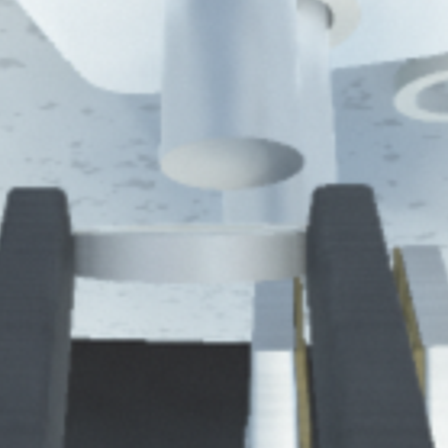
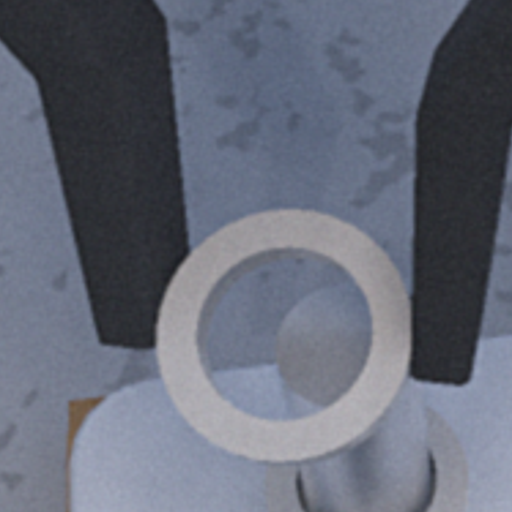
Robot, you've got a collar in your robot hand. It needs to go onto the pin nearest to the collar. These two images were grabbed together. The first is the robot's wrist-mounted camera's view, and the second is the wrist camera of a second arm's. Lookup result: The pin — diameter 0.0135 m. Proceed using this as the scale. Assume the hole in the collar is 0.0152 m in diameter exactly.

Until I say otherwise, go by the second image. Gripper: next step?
Tilt the collar's tail end 6° right and 19° farther from the camera, pivoting on its leading end. Shift the collar 0.5 cm right and 0.2 cm farther from the camera. Then guide it straight on.
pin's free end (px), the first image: [232, 165]
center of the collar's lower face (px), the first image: [188, 227]
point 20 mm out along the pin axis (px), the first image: [237, 378]
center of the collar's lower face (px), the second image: [292, 341]
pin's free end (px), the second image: [348, 344]
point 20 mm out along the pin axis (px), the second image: [332, 221]
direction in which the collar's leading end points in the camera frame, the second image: [0.02, 0.26, 0.97]
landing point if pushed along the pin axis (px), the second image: [298, 369]
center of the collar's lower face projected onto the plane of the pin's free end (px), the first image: [188, 177]
